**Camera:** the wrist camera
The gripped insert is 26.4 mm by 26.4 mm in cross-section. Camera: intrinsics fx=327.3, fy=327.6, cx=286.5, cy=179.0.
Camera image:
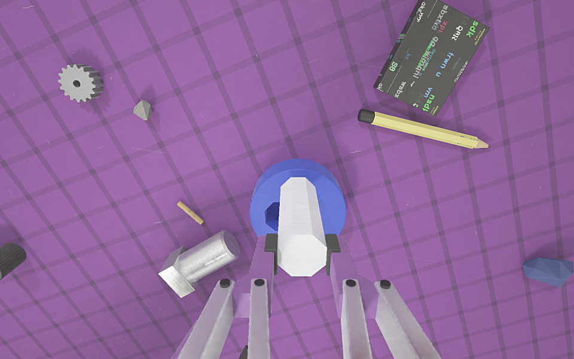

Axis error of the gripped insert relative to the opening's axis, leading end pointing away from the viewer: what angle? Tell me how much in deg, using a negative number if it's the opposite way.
0
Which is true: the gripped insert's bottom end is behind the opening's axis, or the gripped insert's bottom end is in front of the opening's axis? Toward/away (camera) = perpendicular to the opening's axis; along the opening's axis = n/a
In front
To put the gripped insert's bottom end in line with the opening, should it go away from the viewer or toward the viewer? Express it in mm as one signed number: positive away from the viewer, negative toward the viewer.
29.9
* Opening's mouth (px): x=281, y=216
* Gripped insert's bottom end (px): x=297, y=193
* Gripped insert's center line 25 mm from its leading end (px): x=298, y=207
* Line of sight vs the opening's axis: 28°
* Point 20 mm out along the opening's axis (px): x=280, y=228
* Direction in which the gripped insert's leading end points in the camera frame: [0.01, -0.37, 0.93]
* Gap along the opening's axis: 17.7 mm
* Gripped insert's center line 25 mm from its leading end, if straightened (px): x=298, y=207
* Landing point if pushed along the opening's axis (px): x=297, y=184
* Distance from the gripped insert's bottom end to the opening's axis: 32.9 mm
